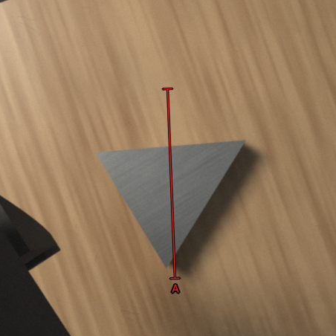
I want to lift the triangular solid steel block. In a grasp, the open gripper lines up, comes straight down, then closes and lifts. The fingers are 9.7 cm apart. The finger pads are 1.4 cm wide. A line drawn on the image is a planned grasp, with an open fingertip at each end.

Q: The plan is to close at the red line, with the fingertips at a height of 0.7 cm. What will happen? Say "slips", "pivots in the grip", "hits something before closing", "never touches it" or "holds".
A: holds
